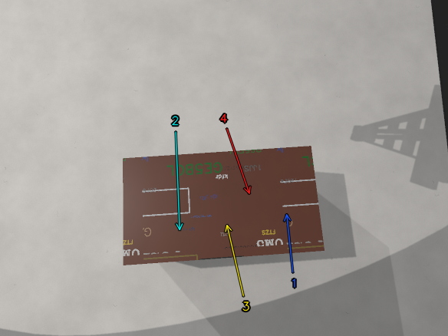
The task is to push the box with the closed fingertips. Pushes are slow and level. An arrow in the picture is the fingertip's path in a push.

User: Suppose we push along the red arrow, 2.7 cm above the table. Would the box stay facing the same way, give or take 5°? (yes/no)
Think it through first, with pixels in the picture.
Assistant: The push goes from (226, 128) to (249, 193).
In the picture, it goes mostly down.
The center of mass is at (221, 208).
The push's line passes right of the center of mass.
Pushing down, right of the center of mass, turns it clockwise.
Answer: no
